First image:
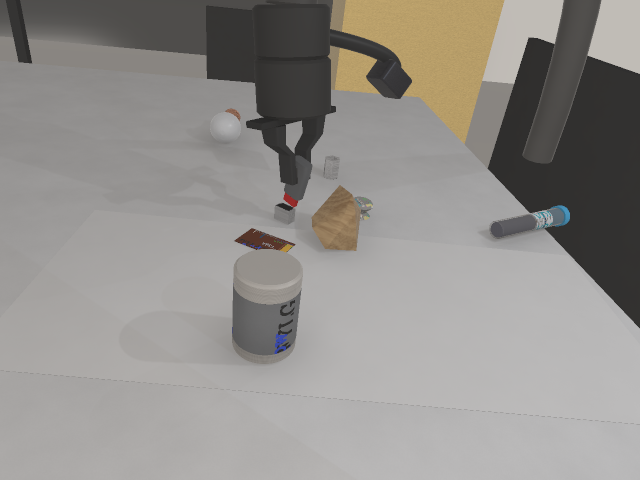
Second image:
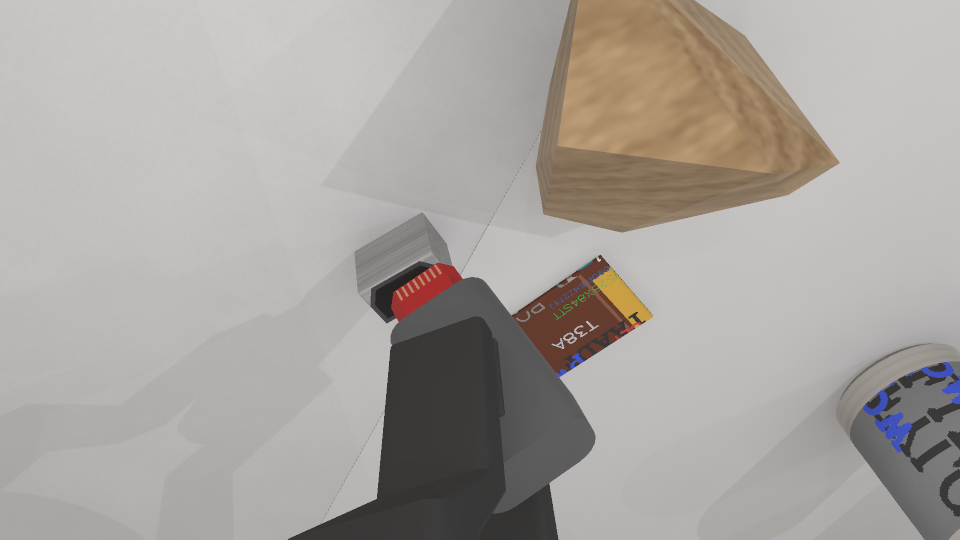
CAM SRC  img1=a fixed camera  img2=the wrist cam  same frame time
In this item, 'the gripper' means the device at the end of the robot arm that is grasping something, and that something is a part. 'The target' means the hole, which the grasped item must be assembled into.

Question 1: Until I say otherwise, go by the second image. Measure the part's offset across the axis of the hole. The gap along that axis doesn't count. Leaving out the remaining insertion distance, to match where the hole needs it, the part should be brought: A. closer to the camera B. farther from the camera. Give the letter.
B

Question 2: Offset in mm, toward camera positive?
4.5 mm

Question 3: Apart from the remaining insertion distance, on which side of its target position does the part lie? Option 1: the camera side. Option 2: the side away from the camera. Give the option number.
1

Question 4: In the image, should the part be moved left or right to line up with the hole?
Left

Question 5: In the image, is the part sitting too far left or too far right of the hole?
Right

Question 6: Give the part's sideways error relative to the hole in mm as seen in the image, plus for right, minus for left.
+3.3 mm

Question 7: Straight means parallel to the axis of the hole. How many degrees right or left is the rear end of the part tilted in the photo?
13° right.

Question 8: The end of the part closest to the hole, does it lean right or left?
It leans left.

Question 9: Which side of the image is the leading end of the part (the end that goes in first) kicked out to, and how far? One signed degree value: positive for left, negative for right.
13°

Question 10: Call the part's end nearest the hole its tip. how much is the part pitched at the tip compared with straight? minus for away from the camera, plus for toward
-3°

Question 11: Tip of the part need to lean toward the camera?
Yes

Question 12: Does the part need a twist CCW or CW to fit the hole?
It needs a 5° twist CCW.

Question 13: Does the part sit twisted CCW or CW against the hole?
It sits twisted 5° CW.
